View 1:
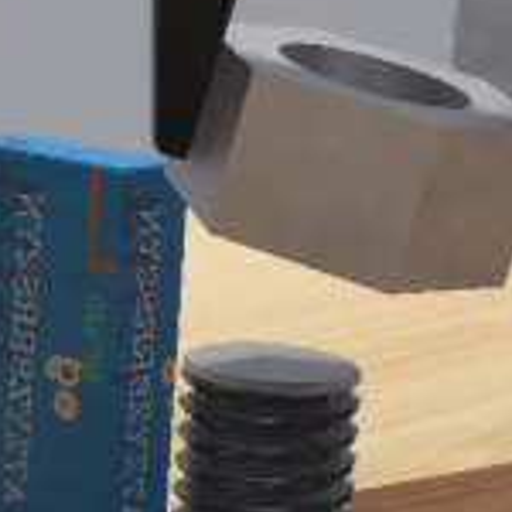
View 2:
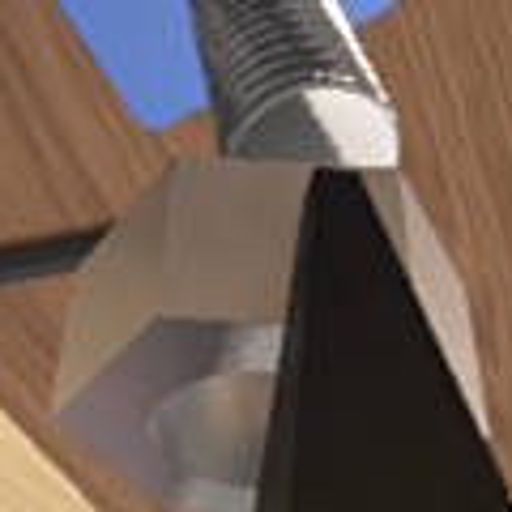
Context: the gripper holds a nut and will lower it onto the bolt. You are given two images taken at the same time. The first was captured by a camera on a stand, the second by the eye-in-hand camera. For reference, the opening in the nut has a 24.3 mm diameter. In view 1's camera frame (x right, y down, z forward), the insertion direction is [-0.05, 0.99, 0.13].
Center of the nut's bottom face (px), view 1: (328, 230)
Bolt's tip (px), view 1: (272, 361)
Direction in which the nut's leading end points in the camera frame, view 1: [-0.24, 0.94, 0.25]
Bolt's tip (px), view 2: (315, 162)
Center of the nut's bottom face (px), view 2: (272, 281)
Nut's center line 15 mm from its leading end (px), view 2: (272, 392)
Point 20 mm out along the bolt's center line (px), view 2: (352, 262)
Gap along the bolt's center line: 19 mm
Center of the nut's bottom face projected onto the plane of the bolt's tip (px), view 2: (247, 185)
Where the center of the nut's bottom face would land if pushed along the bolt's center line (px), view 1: (317, 378)
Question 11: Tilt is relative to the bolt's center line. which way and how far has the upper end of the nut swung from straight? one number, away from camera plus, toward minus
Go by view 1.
-5.9°
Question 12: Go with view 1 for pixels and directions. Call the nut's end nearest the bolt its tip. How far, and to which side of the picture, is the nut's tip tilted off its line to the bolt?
11.8° to the left
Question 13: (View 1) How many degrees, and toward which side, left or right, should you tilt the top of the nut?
11.8 degrees, left
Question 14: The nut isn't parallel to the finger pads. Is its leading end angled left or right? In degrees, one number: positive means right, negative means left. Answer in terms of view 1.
0.0
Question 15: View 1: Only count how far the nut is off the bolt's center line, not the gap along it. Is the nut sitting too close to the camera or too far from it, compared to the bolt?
Too close
